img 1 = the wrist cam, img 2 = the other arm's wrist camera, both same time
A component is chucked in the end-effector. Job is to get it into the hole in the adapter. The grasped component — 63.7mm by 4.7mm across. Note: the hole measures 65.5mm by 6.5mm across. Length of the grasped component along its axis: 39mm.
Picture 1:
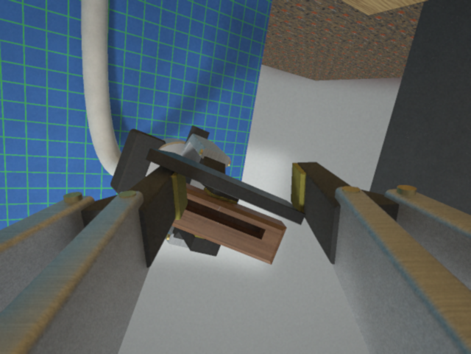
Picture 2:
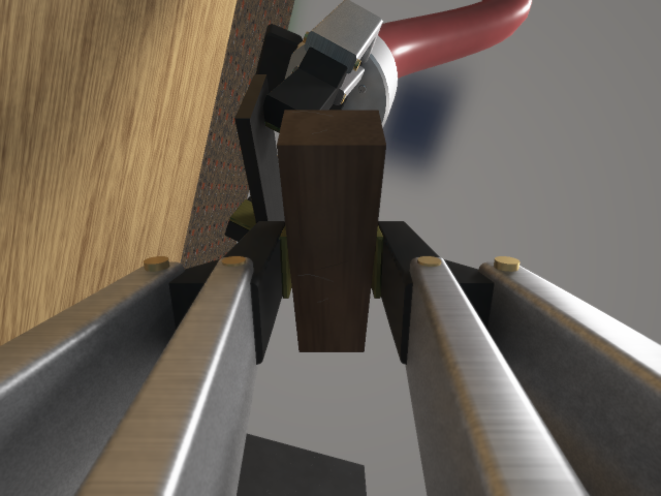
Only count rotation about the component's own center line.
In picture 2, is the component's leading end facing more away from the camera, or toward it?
Toward

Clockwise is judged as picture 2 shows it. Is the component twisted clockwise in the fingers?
No
